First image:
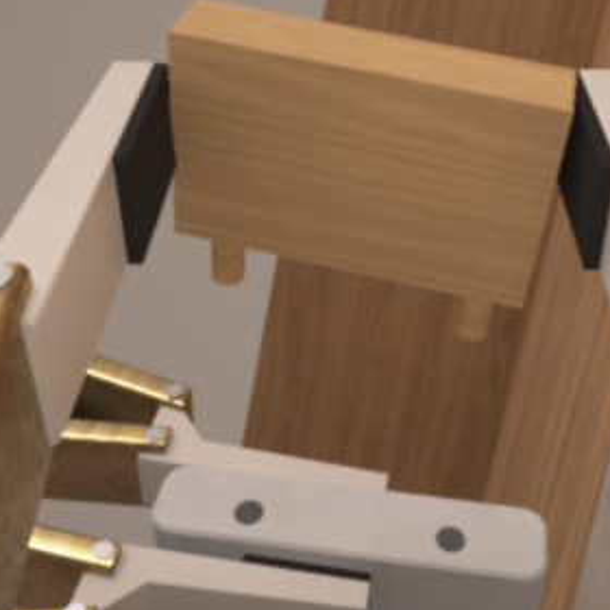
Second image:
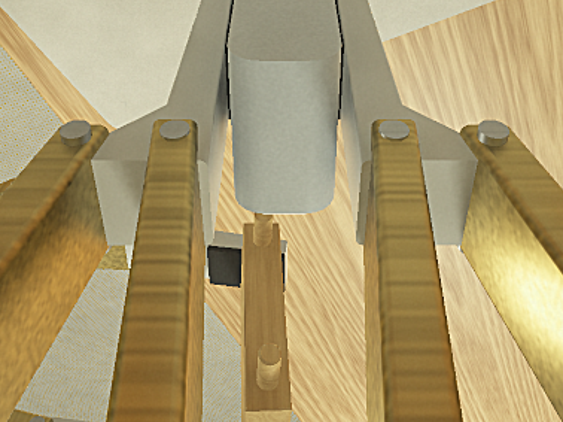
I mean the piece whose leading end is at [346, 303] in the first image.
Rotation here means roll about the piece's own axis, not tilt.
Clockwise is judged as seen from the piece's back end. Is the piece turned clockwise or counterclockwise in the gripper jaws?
clockwise
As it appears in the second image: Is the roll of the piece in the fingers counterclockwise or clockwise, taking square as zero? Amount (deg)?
12° counterclockwise
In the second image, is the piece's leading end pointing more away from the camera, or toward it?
toward
